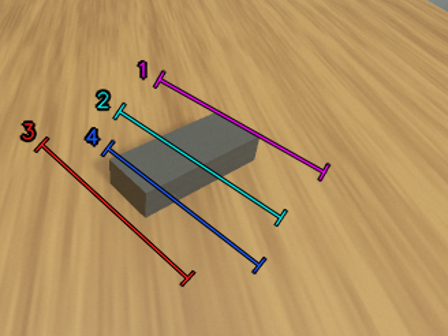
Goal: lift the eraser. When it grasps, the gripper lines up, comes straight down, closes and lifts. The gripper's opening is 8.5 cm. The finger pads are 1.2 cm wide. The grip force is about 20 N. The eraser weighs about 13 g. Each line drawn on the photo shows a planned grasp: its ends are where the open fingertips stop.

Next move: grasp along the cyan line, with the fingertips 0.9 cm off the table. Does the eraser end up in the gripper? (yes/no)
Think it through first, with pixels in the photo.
Open fingertips: (119, 111) and (280, 217)
Way in: clear.
The fingers overlap it by 0.4 cm from their tips.
Width at the pads: 2.3 cm
Once gripped, the pads press on it head-on.
Weight: about 13 g
Center of mass: (185, 159), 0.0 cm horizontally from the middle of where it's gripped
The pads can hold that.
Answer: yes
